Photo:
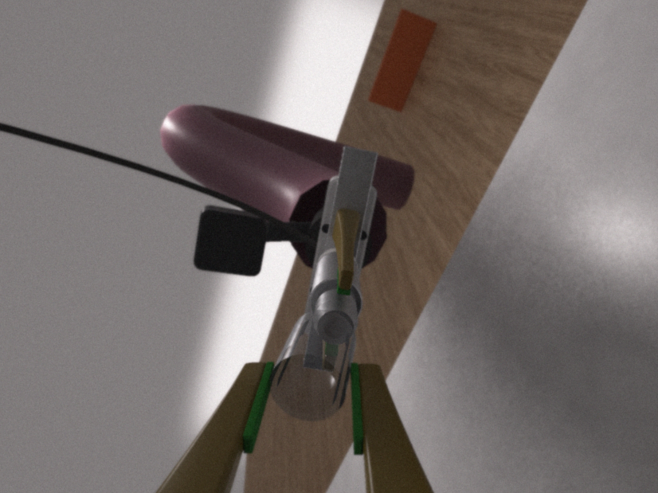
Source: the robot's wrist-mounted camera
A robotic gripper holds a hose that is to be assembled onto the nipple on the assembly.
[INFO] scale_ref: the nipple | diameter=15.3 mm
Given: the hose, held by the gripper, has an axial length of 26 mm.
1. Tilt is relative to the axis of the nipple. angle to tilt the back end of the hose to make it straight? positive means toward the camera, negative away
+7°
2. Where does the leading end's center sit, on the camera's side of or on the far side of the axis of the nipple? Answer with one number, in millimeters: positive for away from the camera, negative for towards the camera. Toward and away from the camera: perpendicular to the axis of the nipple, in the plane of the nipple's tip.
0
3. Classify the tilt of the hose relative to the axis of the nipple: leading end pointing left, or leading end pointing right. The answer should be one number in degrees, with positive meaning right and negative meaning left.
+7
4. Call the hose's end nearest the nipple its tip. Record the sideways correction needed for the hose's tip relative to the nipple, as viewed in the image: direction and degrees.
Left, 7°
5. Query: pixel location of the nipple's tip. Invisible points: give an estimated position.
(335, 327)
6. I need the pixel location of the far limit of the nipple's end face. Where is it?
(334, 344)
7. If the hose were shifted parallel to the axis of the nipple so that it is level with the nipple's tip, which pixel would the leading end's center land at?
(325, 328)
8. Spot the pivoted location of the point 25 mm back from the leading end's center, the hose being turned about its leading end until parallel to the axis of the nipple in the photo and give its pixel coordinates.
(320, 375)
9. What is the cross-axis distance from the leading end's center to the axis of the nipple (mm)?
3 mm
